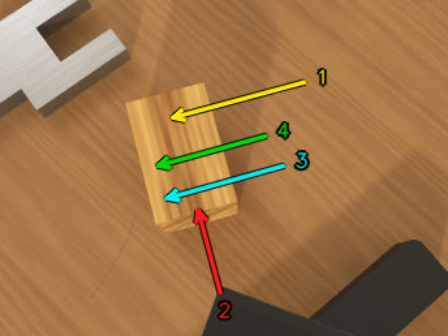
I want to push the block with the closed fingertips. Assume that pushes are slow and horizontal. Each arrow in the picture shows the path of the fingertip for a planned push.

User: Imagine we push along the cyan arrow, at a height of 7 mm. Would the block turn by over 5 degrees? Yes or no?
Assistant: Yes
